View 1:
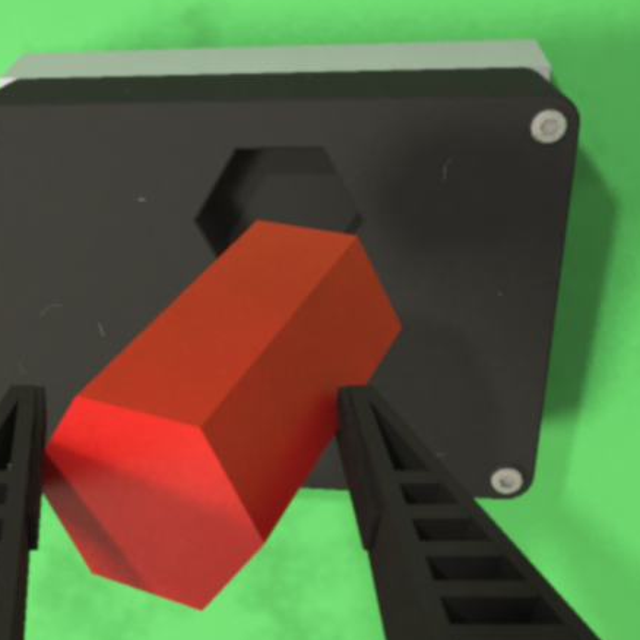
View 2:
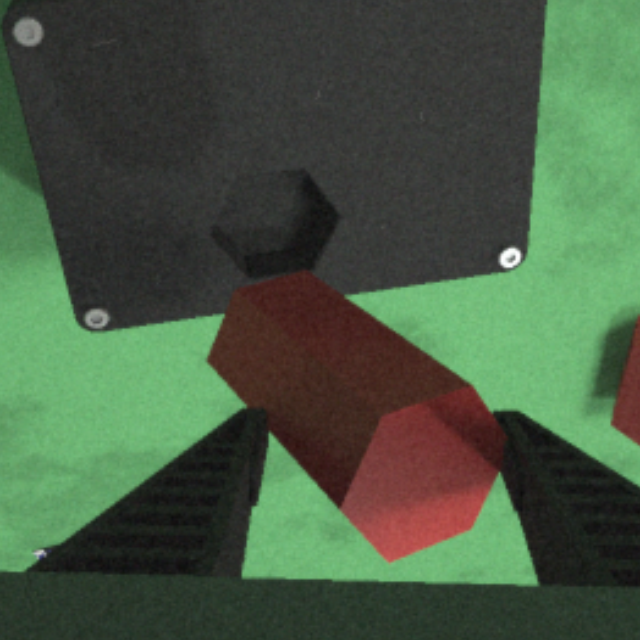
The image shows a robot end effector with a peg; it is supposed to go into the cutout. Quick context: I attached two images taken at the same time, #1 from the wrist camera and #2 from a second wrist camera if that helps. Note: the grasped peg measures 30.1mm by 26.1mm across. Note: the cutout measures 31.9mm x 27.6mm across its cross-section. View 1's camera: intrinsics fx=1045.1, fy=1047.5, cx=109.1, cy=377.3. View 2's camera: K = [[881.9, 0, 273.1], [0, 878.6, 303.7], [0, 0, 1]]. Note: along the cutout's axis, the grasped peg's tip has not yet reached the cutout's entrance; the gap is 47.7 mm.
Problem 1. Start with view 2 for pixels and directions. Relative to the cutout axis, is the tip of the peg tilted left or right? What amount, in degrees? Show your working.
Tip at [277, 340]
50 mm back along its center line: [420, 467]
If it were straight, that would be at [323, 527]
The difference has a component of 109.4 px right
At about 6.73 px/mm, that's 109.4 / 6.73 = 16.3 mm
Its tail end leans asin(16.3 / 50) = 19° that way, so its tip points left
Answer: left, 19 degrees
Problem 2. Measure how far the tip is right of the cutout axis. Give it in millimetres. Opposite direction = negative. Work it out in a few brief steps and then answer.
Tip at [277, 340], cutout at [275, 226]
Gap along the axis ≈ 47.7 mm
Pushed straight in, it lands at [250, 229]
Its miss has a component of 25.4 px left
Scale that way ≈ 4.14 px/mm
Offset = 25.4 / 4.14 = 6.1 mm
Answer: -6.1
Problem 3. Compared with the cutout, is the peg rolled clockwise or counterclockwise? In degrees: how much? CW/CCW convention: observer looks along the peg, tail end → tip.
clockwise, 2 degrees
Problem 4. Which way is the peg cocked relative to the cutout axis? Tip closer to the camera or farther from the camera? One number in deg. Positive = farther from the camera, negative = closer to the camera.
5
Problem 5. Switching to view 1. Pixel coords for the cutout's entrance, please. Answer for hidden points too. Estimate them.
[278, 221]
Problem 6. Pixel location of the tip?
[302, 308]
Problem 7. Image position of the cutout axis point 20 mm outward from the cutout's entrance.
[272, 252]
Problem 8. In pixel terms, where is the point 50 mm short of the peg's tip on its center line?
[150, 495]
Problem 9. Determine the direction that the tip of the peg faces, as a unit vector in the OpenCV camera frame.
[0.49, -0.48, 0.73]
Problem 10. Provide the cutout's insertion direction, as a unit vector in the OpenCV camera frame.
[0.20, -0.40, 0.89]
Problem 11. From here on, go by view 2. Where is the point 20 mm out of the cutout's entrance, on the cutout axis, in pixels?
[287, 267]
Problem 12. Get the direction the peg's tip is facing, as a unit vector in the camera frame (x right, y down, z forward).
[-0.42, -0.35, 0.84]
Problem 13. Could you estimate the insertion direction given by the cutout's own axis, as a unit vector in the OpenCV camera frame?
[-0.13, -0.53, 0.84]
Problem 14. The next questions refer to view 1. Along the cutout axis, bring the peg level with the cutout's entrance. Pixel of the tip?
[311, 222]
